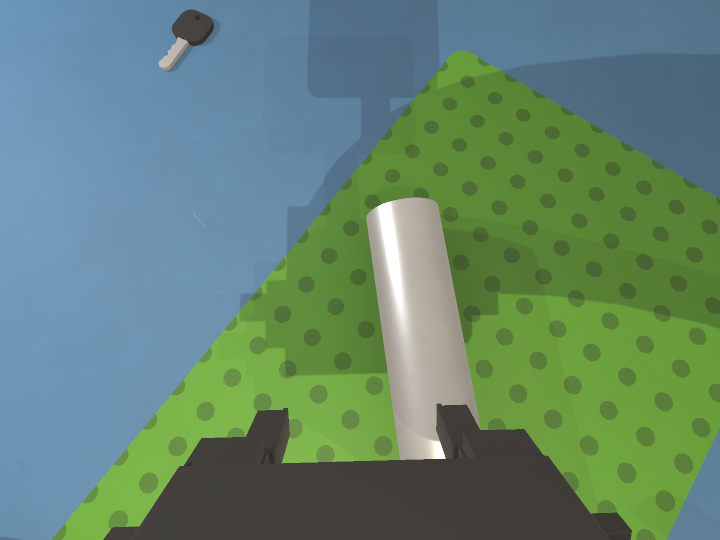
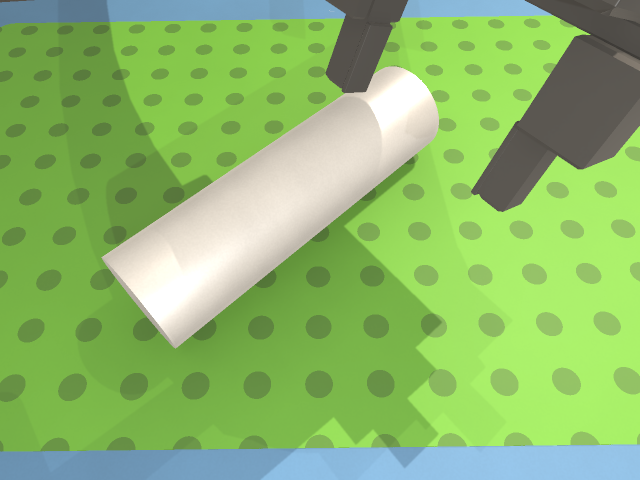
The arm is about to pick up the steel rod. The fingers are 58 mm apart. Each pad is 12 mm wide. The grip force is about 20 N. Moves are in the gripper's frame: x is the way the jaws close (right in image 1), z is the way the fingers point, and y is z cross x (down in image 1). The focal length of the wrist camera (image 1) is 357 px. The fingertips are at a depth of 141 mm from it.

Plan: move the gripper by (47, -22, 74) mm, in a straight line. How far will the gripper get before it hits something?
About 22 mm

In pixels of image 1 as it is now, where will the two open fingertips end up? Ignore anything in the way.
(391, 308) and (490, 305)

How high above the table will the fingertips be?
-2 mm
